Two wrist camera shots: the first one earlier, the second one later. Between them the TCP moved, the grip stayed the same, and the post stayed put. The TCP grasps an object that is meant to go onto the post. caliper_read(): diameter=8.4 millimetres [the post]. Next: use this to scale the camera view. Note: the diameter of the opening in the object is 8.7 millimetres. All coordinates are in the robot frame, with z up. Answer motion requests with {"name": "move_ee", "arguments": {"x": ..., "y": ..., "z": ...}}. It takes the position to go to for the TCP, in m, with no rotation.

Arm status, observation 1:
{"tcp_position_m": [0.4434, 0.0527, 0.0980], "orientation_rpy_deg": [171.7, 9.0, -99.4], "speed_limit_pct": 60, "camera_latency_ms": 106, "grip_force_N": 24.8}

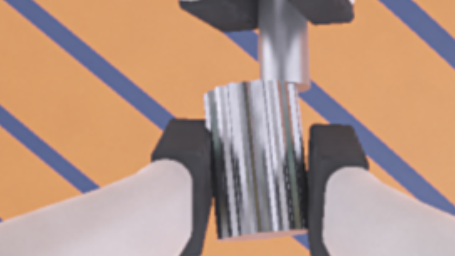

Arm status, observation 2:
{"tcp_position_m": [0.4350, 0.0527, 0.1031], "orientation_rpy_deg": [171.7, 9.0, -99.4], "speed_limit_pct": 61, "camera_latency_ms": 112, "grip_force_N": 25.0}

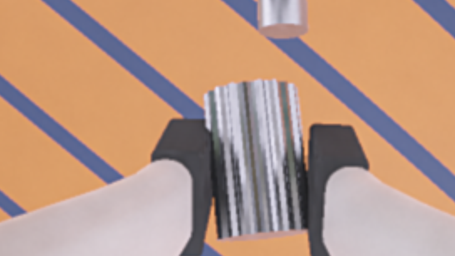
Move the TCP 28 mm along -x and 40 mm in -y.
{"name": "move_ee", "arguments": {"x": 0.4070, "y": 0.0127, "z": 0.1031}}
